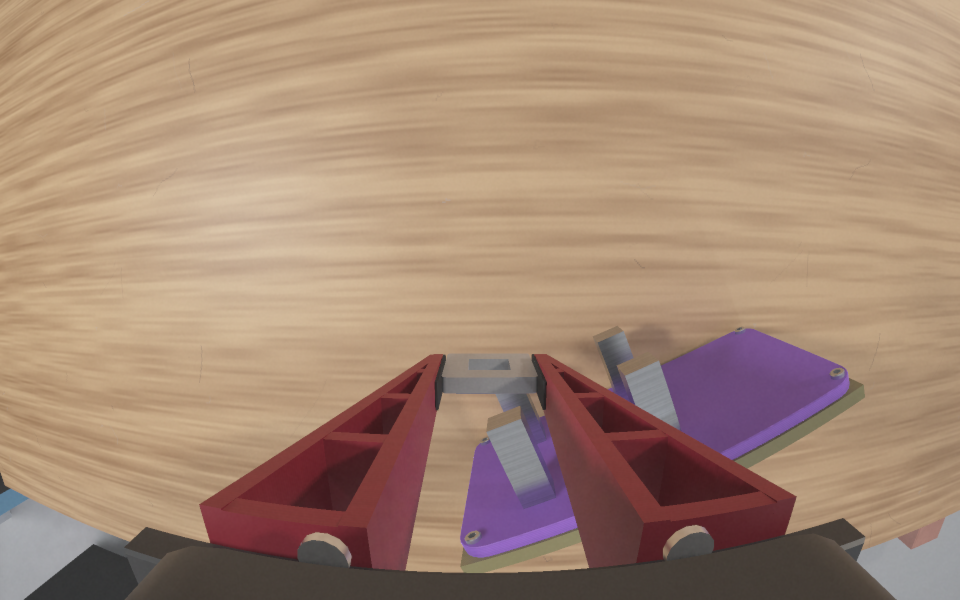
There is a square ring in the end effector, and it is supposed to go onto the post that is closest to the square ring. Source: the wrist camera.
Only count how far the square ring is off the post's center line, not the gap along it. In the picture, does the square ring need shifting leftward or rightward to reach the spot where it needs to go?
It needs shifting leftward.

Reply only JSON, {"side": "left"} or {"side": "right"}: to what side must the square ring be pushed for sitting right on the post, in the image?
{"side": "left"}

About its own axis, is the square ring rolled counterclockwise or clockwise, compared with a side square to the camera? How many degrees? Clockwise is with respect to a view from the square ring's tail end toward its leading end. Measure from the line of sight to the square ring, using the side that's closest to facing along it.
1° counterclockwise

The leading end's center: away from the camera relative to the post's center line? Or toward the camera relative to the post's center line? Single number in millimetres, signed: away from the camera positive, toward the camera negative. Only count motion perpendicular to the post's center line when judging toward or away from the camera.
1.0

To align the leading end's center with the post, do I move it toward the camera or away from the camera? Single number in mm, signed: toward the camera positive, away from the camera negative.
1.0

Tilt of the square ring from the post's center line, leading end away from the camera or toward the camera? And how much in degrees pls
4° away

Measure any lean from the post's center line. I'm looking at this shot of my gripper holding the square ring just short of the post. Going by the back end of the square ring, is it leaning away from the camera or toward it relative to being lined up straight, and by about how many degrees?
Toward the camera, 4°

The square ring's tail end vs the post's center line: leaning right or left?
right

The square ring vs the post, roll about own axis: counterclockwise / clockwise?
counterclockwise

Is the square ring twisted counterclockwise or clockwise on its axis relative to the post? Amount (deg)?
4° counterclockwise

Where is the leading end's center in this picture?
(488, 379)

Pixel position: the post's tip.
(503, 418)

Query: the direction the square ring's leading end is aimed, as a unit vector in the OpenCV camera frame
[0.00, 0.99, 0.13]

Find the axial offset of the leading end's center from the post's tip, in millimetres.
13.0

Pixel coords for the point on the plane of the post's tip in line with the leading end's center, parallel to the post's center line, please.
(505, 416)
